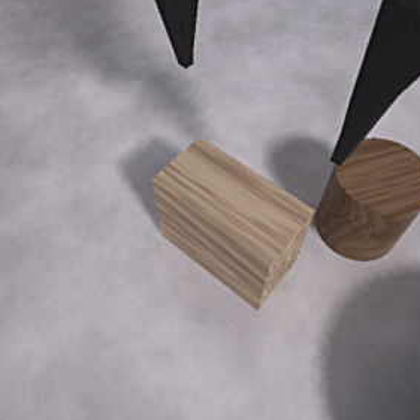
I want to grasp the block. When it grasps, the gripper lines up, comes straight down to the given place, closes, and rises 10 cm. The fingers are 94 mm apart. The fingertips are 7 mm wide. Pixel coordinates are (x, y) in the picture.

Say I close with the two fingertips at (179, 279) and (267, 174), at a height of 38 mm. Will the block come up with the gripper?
Yes.
